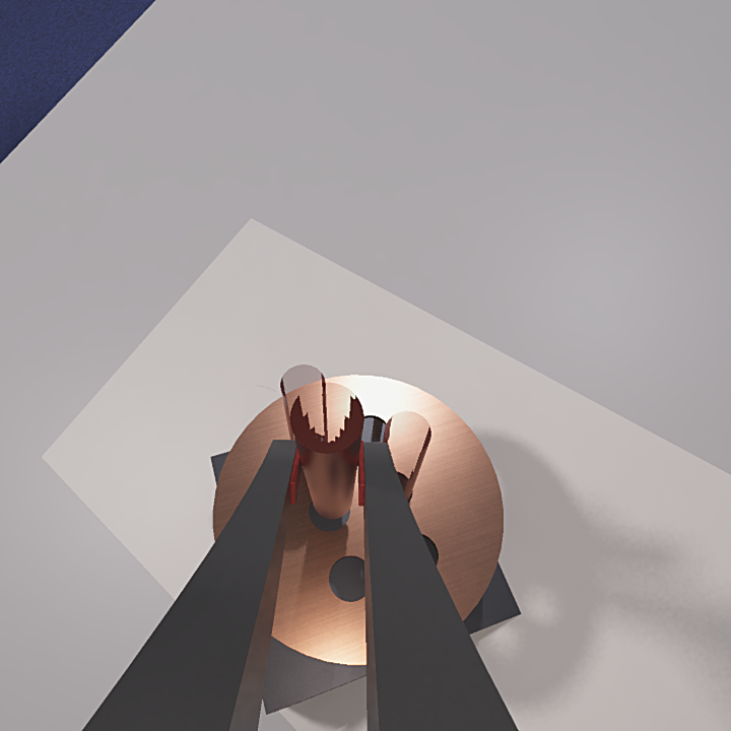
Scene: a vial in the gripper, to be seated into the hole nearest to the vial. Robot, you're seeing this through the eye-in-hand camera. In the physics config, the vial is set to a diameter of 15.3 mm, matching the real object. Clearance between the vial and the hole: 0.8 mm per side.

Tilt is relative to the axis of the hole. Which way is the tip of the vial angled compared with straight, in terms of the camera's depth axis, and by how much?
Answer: Away from the camera, 8°
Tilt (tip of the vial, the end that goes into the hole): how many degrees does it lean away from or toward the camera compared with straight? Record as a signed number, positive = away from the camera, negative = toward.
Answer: 8°
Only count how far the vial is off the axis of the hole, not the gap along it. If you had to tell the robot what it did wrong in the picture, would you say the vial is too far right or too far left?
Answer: I'd say it's too far right.
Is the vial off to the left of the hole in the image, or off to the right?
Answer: It's off to the right.
